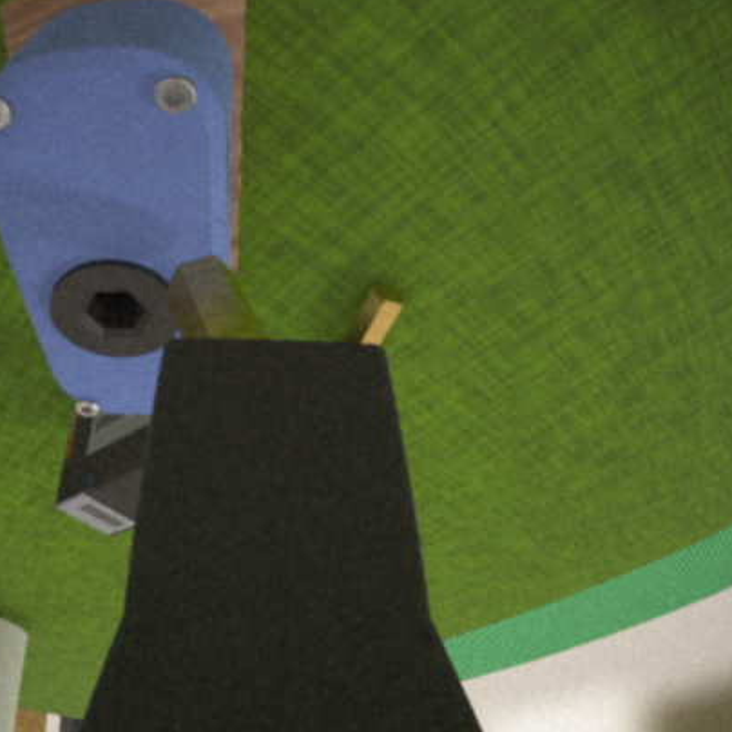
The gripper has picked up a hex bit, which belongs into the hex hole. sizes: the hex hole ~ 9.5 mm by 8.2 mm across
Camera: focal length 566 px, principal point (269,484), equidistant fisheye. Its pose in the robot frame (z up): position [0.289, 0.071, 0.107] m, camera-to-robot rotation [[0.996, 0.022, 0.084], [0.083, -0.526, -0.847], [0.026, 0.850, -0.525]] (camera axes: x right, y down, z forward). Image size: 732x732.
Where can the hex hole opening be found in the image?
(114,315)
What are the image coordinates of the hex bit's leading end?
(198,279)
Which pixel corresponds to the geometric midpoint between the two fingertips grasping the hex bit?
(269,431)
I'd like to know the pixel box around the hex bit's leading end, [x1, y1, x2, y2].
[169, 256, 226, 300]
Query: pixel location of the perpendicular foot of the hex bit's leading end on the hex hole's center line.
(109,337)
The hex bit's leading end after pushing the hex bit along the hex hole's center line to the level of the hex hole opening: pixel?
(200,257)
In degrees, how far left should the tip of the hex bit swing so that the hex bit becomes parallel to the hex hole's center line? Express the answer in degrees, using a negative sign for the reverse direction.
-19.7
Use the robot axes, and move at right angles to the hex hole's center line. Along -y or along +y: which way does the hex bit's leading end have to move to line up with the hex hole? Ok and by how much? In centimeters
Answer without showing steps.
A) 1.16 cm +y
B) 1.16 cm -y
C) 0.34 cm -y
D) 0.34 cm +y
B
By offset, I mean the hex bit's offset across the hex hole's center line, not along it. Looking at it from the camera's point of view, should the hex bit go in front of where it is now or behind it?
behind
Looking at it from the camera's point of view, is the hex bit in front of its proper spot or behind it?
front
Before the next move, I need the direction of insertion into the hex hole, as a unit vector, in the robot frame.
[0.00, 0.09, -1.00]
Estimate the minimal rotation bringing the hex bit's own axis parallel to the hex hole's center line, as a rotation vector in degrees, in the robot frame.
[0, -20, -2]
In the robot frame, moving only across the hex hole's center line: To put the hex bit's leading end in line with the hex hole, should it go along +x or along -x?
-x
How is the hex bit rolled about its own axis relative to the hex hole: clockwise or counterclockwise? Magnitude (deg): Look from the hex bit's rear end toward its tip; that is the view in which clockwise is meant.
Counterclockwise, 2.5°
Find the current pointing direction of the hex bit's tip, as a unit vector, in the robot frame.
[-0.35, 0.08, -0.93]
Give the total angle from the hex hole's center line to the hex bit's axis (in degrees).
20.0°
